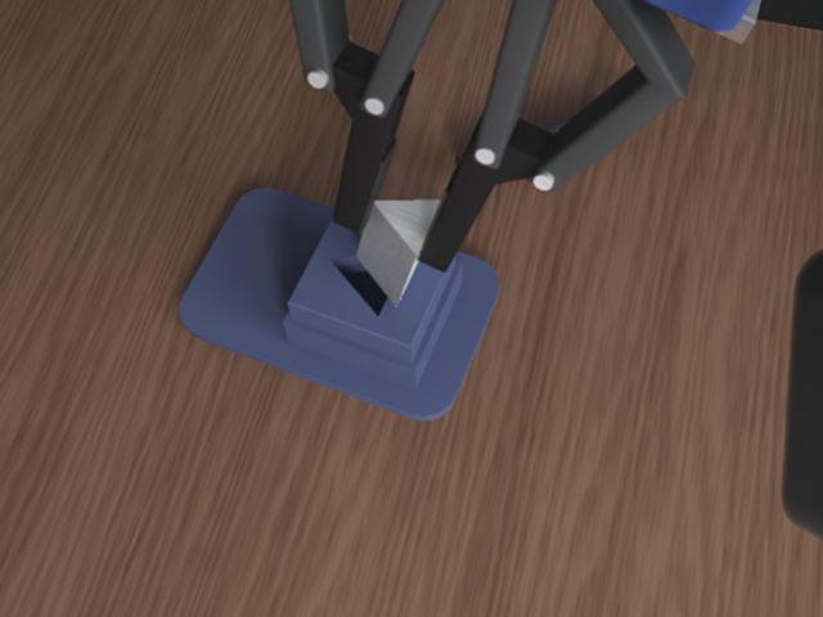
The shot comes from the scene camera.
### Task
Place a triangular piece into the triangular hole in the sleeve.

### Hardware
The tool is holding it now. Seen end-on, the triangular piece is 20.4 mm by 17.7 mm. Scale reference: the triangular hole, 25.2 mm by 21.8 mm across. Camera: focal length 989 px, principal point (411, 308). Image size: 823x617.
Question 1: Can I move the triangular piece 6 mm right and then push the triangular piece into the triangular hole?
Not yet. That move goes the wrong way. Tilt the triangular piece's top 11 deg left, pivoting on its tip. Shift the triangular piece 6 mm left. Then push it straight in.

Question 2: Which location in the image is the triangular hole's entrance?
(372, 274)

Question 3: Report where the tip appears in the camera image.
(391, 272)

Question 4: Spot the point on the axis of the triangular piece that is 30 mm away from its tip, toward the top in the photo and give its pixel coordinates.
(410, 220)

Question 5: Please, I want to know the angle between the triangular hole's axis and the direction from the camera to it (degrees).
29 deg

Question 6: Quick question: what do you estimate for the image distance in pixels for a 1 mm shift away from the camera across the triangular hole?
2.9

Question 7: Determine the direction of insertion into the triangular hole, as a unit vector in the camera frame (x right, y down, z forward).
[0.01, 0.45, 0.89]

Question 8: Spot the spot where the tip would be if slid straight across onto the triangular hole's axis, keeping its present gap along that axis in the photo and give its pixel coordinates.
(372, 271)

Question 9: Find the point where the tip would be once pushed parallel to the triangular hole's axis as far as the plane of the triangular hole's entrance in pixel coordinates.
(391, 275)

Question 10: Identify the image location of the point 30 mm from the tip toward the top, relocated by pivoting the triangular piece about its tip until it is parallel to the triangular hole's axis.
(388, 219)
